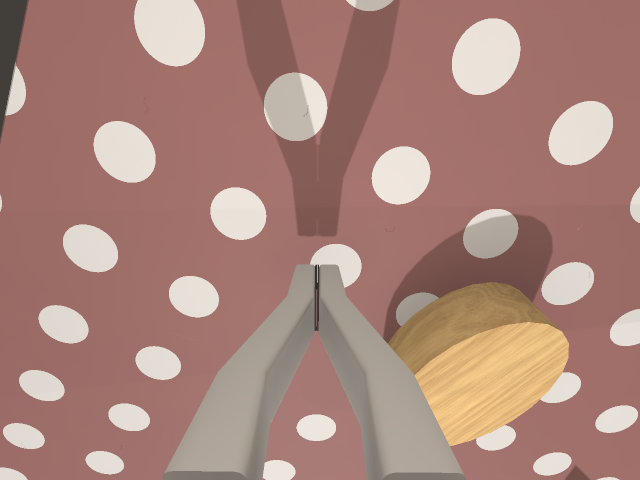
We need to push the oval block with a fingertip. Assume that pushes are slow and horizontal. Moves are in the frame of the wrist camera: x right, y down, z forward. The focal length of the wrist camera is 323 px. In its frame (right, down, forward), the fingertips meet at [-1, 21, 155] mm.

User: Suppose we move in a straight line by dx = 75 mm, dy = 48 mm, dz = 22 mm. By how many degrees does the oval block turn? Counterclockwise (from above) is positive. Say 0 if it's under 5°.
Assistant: 0

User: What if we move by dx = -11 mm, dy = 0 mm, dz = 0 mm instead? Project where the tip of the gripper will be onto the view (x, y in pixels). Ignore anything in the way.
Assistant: [293, 284]
